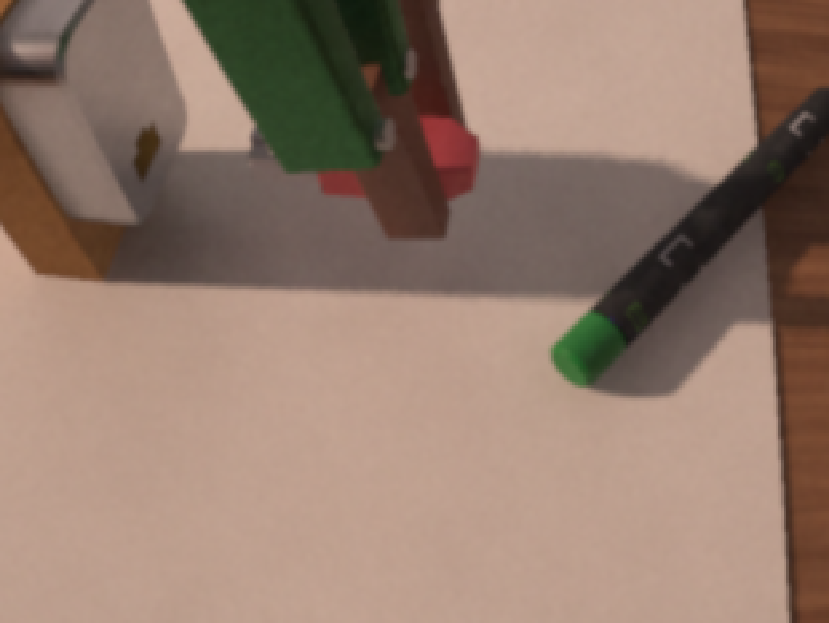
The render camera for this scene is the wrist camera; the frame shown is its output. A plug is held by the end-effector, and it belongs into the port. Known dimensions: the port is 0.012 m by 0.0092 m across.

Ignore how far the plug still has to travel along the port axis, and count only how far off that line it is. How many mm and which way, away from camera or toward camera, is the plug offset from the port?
3 mm toward the camera.
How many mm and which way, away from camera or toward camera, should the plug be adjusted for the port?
3 mm away from the camera.
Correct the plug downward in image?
Yes
